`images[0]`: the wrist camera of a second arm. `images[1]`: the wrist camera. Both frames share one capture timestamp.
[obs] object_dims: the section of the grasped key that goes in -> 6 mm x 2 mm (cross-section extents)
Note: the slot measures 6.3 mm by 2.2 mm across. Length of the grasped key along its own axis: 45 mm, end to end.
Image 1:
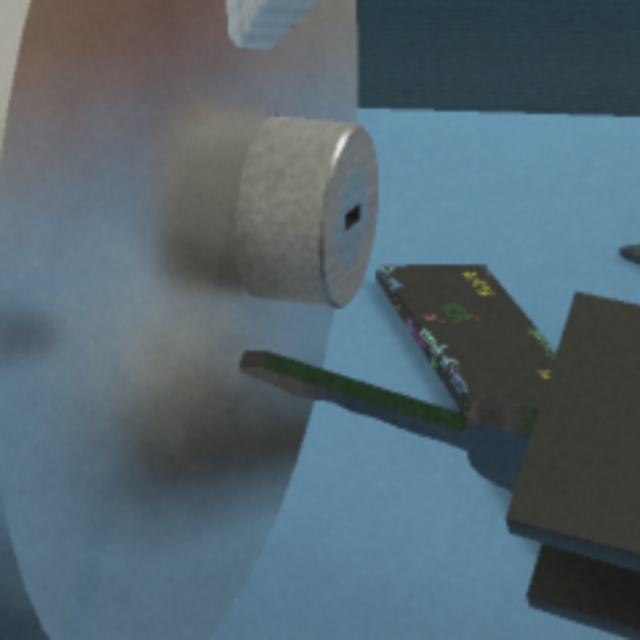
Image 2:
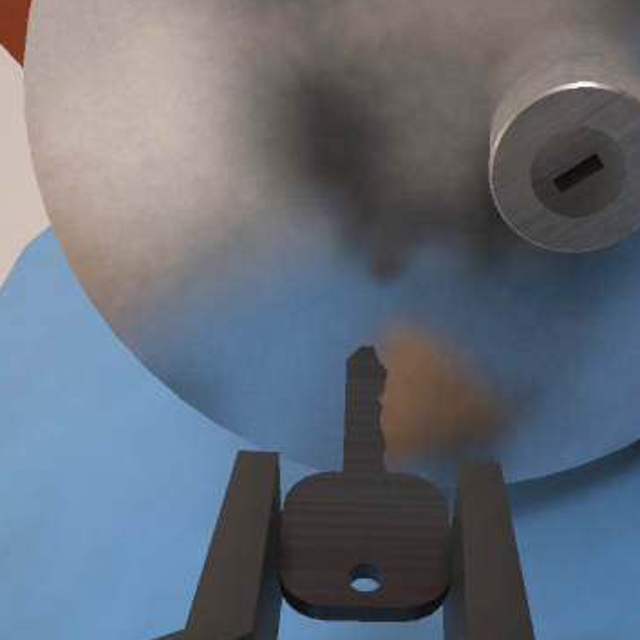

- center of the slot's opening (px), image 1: (352, 217)
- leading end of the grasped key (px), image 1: (242, 361)
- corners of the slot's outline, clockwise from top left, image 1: (344, 214), (360, 201), (359, 219), (343, 232)
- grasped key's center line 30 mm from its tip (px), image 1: (520, 451)
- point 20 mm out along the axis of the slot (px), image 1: (519, 236)
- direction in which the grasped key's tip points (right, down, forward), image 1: [-0.86, -0.25, 0.44]
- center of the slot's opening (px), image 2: (578, 173)
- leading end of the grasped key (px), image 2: (367, 351)
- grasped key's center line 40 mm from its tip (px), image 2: (365, 576)
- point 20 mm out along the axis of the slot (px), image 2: (588, 247)
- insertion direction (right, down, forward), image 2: [0.08, -0.62, 0.78]
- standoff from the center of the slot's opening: 0.4 mm
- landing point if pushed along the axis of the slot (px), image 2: (368, 349)
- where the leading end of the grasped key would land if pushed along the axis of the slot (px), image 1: (239, 360)
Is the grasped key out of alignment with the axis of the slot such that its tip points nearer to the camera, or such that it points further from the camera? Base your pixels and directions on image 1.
nearer
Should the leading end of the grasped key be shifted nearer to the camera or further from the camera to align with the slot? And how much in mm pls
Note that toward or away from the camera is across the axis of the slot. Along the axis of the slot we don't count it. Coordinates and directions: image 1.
further, 34.8 mm
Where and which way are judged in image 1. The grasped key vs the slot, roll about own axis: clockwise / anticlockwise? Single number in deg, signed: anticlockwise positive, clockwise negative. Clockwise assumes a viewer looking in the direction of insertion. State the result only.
-40
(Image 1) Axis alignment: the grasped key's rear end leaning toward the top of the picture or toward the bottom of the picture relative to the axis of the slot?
down
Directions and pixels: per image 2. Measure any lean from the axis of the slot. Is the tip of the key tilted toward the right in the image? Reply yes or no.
no
